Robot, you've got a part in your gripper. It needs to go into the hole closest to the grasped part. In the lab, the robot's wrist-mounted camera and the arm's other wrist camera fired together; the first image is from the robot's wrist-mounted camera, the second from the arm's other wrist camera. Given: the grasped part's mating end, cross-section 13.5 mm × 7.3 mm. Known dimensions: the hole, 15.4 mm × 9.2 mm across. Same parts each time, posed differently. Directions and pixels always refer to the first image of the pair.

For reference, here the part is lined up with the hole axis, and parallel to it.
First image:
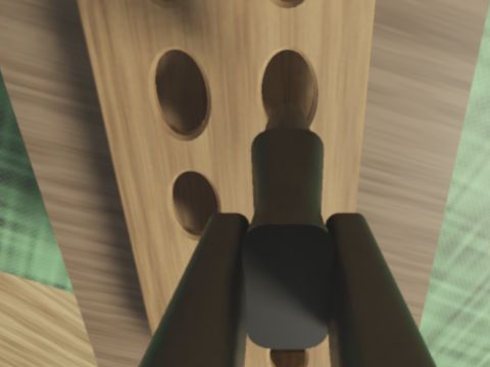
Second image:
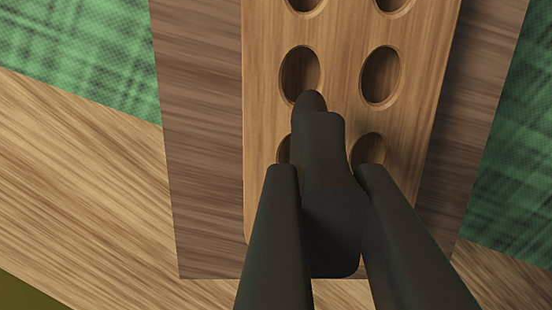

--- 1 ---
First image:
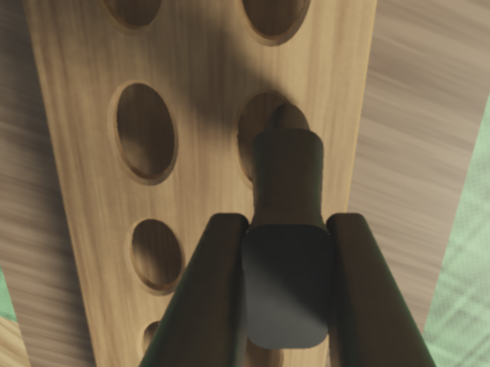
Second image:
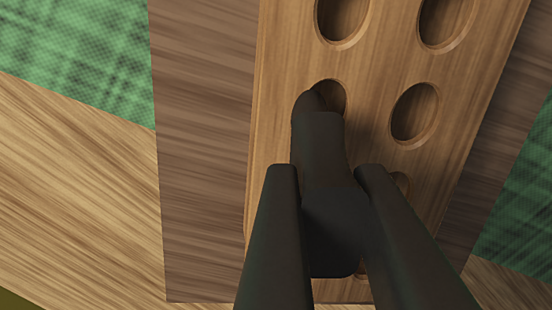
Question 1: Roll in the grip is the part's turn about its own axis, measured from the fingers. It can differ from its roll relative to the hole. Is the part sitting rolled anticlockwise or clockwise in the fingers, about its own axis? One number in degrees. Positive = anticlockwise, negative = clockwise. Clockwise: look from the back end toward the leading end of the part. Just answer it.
0
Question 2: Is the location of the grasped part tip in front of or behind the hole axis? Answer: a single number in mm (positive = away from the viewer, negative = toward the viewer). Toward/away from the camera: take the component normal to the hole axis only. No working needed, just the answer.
-0.7
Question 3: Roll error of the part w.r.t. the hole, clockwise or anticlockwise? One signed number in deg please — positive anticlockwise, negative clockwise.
3
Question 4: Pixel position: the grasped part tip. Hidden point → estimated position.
x=287, y=144
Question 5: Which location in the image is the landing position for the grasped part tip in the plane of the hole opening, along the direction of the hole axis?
x=287, y=143

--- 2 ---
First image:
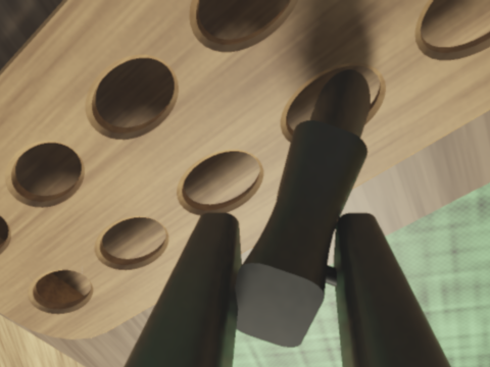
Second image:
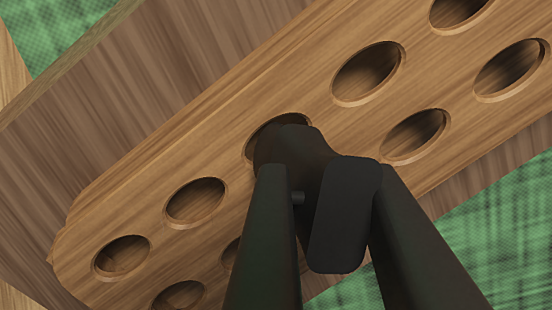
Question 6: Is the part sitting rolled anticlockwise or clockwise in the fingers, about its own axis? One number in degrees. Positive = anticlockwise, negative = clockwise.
-10
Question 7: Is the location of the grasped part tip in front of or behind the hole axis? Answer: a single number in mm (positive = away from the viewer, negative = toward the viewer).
-1.3
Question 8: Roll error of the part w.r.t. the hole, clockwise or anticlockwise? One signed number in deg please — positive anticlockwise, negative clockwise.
38
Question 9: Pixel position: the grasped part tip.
x=342, y=106
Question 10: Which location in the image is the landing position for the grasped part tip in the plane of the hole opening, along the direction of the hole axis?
x=343, y=99

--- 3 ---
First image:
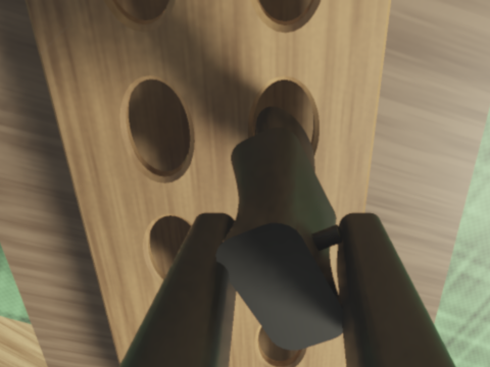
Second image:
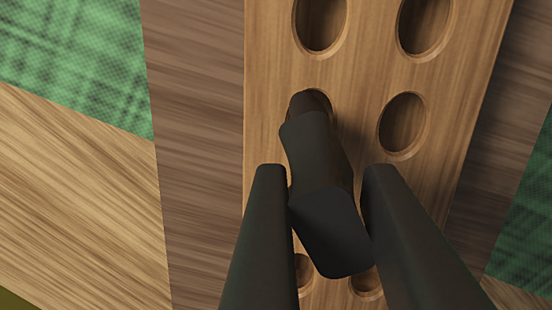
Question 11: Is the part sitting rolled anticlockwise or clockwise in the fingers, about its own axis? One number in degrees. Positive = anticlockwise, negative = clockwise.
25
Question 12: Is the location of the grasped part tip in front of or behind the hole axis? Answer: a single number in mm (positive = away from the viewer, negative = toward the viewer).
1.8
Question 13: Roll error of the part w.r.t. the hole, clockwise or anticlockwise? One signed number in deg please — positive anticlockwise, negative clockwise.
26
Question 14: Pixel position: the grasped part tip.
x=286, y=144
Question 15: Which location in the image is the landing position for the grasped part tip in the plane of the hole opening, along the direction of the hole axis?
x=285, y=143

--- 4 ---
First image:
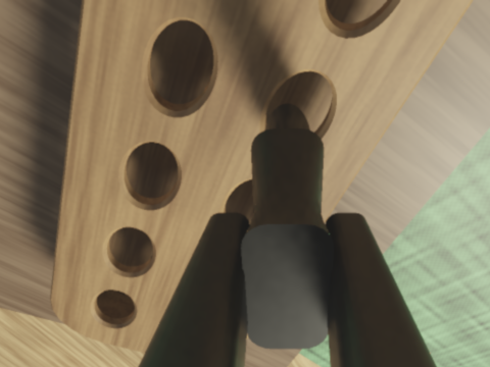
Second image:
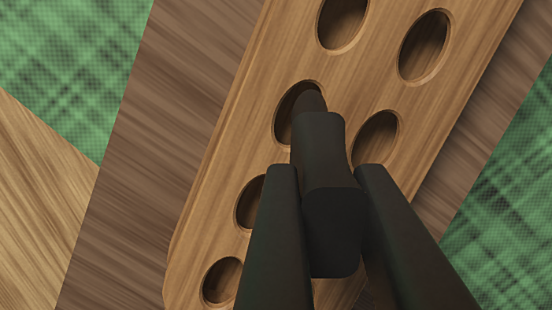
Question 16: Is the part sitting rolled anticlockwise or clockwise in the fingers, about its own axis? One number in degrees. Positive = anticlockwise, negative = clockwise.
0
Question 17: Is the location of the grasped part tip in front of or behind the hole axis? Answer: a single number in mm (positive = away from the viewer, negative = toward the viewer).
1.5
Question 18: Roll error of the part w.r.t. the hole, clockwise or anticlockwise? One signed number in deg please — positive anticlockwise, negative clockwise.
22
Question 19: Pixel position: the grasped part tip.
x=287, y=144
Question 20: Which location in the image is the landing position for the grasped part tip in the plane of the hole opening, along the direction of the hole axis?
x=289, y=124
